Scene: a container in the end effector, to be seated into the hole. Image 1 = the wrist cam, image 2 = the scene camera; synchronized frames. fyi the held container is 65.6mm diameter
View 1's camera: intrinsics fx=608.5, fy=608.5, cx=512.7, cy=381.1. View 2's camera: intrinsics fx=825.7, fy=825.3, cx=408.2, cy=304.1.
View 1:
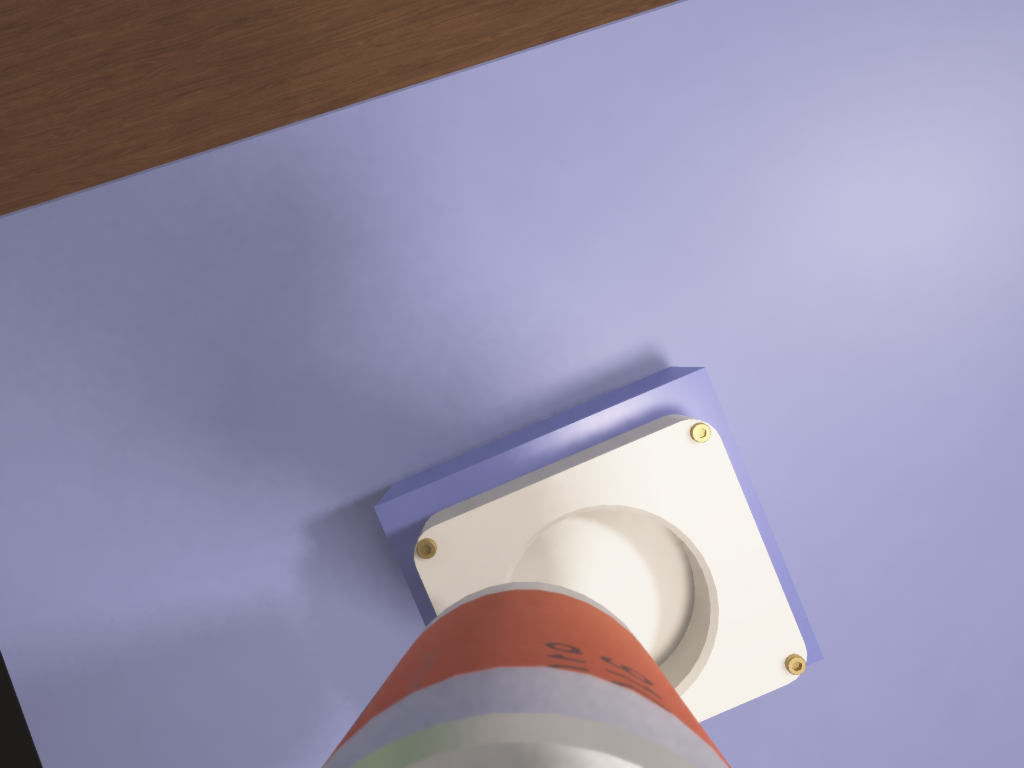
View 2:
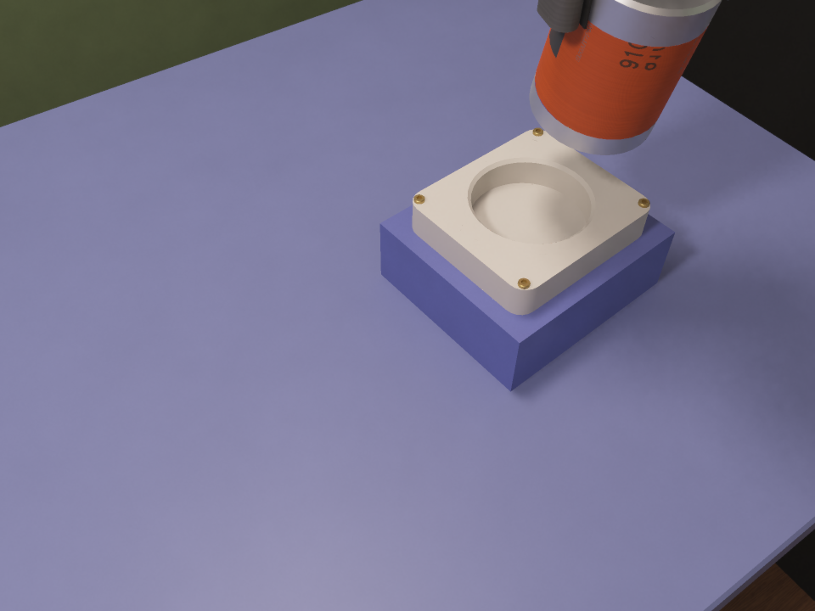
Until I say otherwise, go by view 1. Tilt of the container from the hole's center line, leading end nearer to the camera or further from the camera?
Further

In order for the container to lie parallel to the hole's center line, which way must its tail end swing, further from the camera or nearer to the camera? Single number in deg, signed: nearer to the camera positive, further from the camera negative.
-12

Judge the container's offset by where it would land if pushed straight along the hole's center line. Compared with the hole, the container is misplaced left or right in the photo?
Left

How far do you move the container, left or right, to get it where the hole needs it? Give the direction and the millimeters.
29 mm right

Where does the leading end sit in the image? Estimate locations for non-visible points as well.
x=527, y=726

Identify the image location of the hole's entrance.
x=608, y=614

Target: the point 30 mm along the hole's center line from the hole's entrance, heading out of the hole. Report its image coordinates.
x=629, y=661

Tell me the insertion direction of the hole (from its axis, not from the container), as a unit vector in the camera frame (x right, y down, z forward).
[-0.03, -0.03, 1.00]

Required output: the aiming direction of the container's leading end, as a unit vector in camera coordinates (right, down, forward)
[0.02, 0.17, 0.99]

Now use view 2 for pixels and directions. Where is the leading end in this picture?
x=590, y=108

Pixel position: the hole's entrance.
x=531, y=198

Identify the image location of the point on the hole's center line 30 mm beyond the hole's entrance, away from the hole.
x=538, y=155

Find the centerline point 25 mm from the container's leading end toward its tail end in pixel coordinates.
x=606, y=72

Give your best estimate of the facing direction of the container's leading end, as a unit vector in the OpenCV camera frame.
[-0.12, 0.50, 0.86]

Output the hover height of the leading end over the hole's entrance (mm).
51

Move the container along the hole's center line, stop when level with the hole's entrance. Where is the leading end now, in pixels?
x=574, y=183

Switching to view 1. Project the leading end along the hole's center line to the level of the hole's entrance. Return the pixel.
x=519, y=631
